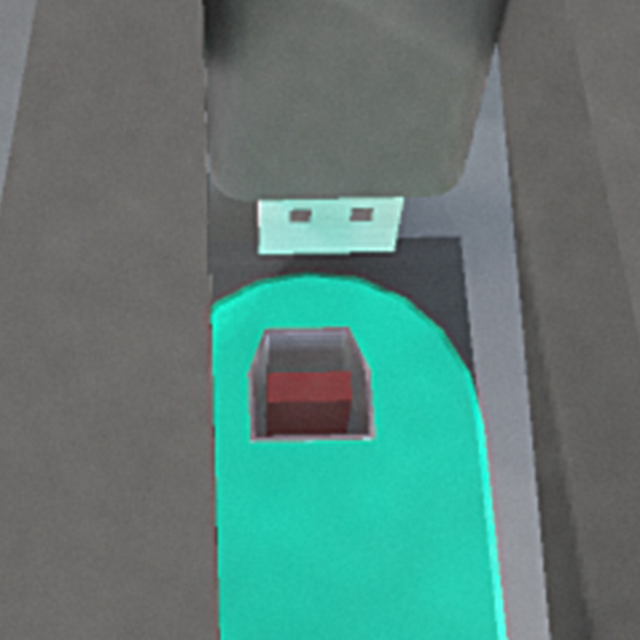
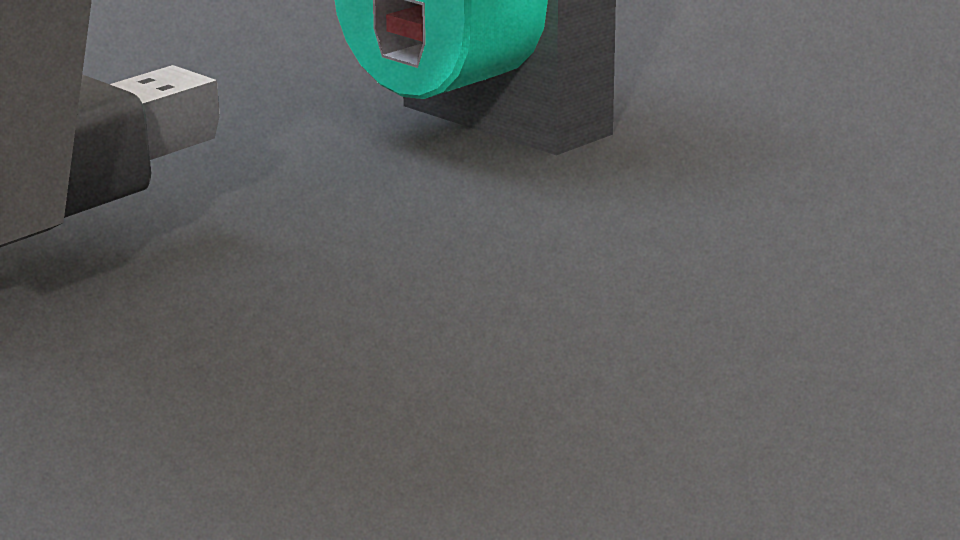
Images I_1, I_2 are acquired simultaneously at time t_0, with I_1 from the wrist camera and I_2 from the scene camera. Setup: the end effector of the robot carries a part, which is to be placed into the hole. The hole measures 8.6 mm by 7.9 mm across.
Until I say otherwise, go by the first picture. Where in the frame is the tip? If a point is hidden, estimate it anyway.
[322, 197]
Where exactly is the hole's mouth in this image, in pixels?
[309, 383]
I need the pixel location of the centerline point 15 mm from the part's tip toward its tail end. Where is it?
[334, 82]
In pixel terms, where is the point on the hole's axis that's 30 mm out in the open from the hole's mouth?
[324, 235]
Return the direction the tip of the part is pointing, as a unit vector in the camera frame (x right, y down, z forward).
[0.03, 0.55, 0.84]
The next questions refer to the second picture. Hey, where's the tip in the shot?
[198, 102]
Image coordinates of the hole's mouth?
[399, 29]
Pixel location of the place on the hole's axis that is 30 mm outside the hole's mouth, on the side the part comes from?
[210, 83]
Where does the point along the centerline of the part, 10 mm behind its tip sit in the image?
[127, 125]
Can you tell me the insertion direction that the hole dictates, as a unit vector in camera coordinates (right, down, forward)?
[0.70, -0.29, 0.66]
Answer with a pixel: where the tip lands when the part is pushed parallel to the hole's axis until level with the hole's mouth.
[400, 42]
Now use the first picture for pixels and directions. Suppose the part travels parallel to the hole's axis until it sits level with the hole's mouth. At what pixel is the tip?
[307, 360]
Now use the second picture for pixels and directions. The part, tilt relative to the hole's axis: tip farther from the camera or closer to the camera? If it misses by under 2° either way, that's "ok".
ok
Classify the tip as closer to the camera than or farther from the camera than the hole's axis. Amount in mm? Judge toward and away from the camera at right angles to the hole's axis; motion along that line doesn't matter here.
0.6 mm farther
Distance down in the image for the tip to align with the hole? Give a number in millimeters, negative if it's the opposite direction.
-1.7
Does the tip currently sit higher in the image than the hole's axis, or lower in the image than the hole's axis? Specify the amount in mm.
1.7 mm lower
